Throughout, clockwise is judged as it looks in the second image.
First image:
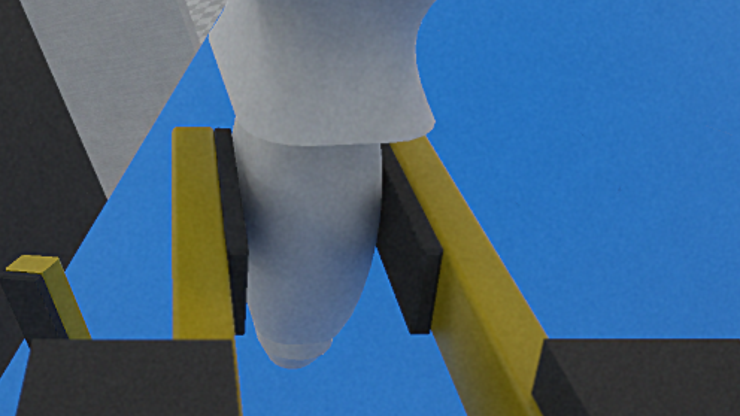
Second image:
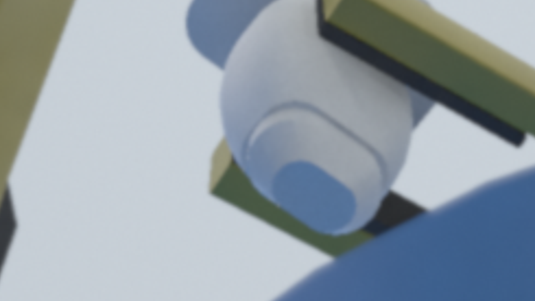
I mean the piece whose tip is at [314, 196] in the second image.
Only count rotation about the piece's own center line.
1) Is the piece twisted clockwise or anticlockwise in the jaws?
clockwise
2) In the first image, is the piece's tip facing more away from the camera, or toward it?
away
